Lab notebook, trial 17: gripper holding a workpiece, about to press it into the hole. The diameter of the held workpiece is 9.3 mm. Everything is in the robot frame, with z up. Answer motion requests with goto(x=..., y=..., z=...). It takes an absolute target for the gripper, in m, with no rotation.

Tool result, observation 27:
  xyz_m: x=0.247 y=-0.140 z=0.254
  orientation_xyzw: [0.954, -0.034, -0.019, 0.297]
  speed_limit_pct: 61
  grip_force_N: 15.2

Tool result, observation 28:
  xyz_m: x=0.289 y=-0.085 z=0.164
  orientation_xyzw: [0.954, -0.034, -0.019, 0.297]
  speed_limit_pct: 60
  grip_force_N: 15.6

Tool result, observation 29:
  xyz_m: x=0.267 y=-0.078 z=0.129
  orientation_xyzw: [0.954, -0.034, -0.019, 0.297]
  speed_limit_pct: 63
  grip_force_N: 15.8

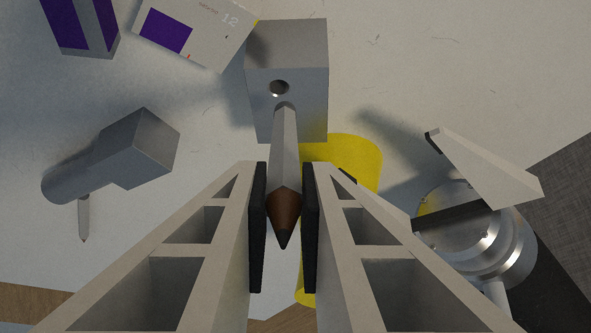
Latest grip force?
15.8 N

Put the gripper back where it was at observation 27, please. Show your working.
Now at x=0.267 y=-0.078 z=0.129
Move by x=-0.020 y=-0.062 z=0.125
x: 0.267 - 0.020 = 0.247
y: -0.078 - 0.062 = -0.140
z: 0.129 + 0.125 = 0.254
So: goto(x=0.247, y=-0.140, z=0.254)
